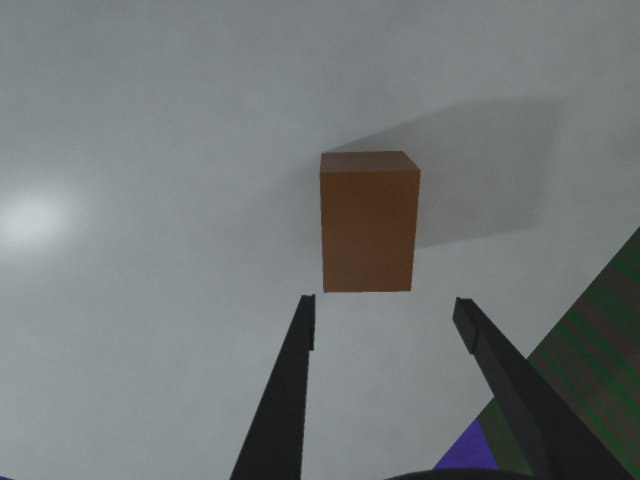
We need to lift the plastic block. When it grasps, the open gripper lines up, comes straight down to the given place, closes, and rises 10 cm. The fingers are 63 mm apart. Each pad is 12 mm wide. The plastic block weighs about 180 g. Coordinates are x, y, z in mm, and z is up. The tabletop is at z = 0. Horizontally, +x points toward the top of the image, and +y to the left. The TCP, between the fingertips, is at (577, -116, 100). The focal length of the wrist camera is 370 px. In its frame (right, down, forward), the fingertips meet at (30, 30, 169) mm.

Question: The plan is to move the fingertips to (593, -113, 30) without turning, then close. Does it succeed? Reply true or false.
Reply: true
